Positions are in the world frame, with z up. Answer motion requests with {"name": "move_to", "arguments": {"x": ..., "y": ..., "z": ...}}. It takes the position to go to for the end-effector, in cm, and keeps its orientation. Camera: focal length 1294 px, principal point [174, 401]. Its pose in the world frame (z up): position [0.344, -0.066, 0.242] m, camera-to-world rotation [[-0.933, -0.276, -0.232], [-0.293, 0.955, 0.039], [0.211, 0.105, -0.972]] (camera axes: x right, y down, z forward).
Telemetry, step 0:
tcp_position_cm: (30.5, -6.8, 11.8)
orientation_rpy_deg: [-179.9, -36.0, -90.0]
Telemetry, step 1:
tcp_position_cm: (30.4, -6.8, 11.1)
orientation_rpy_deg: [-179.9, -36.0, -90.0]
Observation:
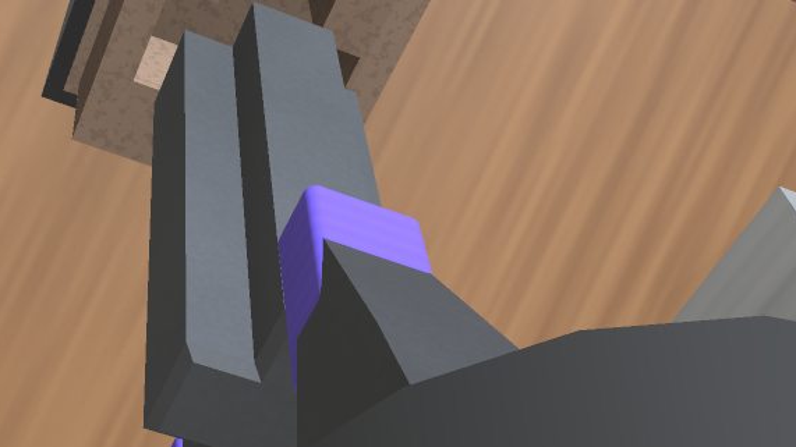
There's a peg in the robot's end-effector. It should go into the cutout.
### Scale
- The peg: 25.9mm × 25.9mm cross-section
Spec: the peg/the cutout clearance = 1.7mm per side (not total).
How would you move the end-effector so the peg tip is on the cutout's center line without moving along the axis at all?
{"name": "move_to", "arguments": {"x": 30.5, "y": -6.8, "z": 11.1}}

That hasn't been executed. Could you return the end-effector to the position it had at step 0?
{"name": "move_to", "arguments": {"x": 30.5, "y": -6.8, "z": 11.8}}

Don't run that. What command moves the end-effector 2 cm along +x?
{"name": "move_to", "arguments": {"x": 32.4, "y": -6.8, "z": 11.1}}
